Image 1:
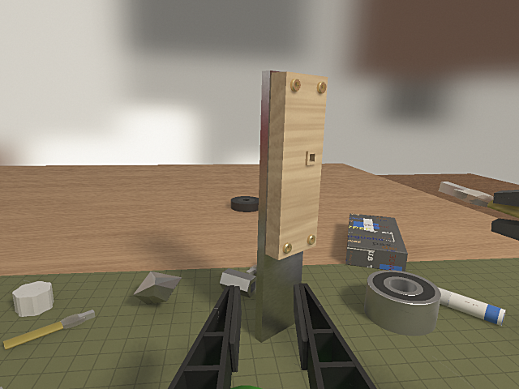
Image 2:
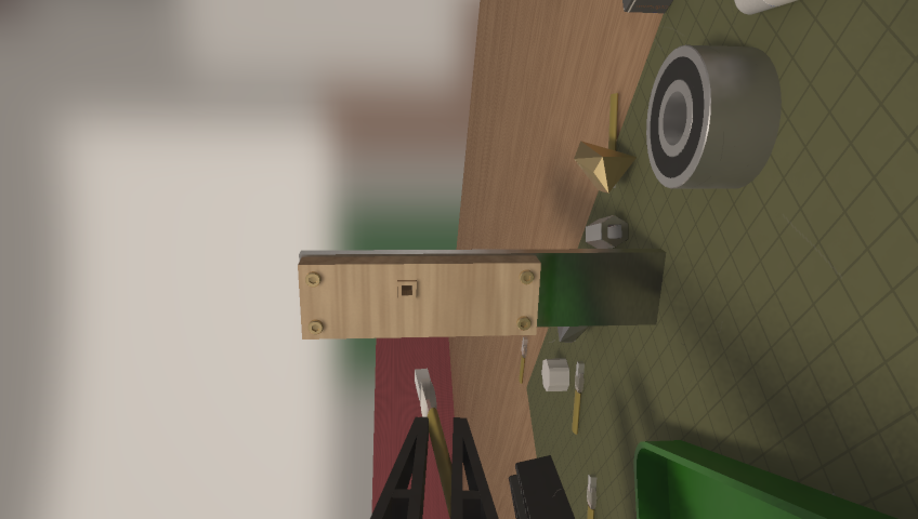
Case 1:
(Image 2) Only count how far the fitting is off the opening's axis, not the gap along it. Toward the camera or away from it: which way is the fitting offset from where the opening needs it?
Away

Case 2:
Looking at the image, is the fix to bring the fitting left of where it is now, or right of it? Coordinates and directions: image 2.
The fix is to bring it left.

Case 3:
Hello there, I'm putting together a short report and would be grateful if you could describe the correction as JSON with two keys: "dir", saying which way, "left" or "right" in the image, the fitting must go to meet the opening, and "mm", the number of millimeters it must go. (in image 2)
{"dir": "left", "mm": 2.9}

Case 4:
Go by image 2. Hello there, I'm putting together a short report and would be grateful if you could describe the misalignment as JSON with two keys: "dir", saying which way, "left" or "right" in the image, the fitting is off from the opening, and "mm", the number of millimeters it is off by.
{"dir": "right", "mm": 2.9}

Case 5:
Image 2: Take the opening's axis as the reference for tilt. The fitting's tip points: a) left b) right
a

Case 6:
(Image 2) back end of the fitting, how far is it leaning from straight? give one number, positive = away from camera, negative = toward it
+11°

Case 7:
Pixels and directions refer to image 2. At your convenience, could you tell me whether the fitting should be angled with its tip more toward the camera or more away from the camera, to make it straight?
Away

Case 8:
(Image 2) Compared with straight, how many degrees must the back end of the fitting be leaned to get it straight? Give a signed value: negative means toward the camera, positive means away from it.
-11°
